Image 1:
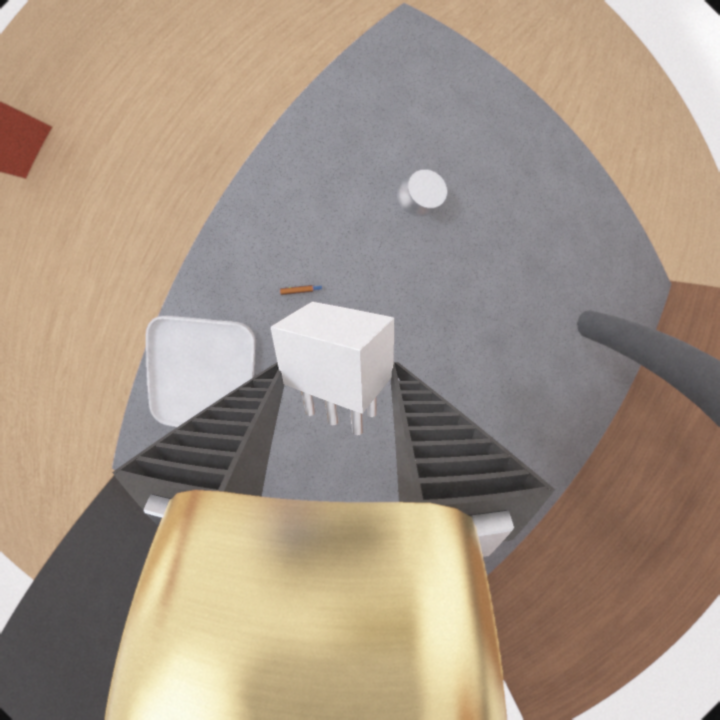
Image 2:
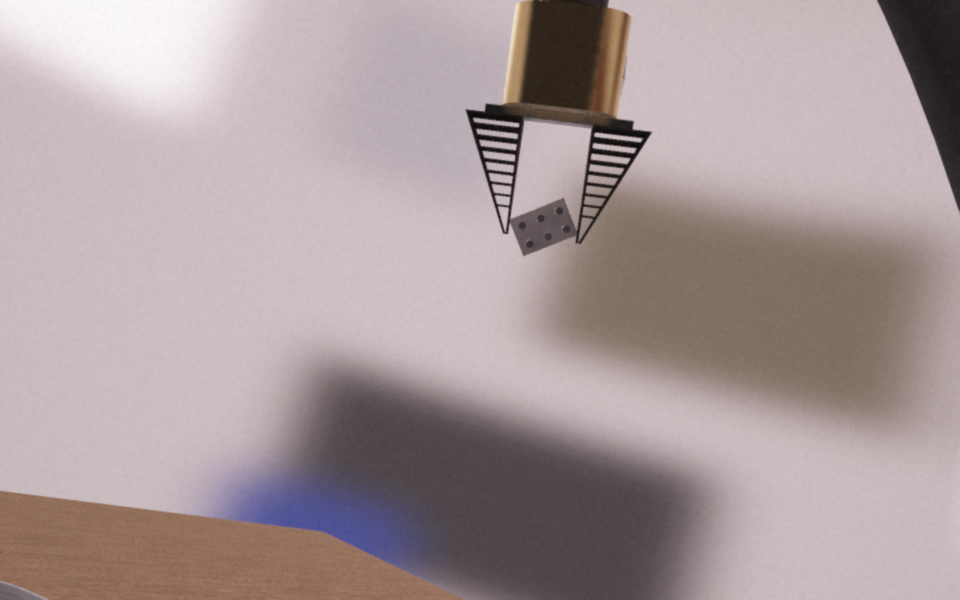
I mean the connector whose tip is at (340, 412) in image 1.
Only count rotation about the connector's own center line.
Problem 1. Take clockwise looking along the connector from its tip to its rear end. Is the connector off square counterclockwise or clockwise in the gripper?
counterclockwise
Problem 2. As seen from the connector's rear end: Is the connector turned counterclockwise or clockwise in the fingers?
clockwise
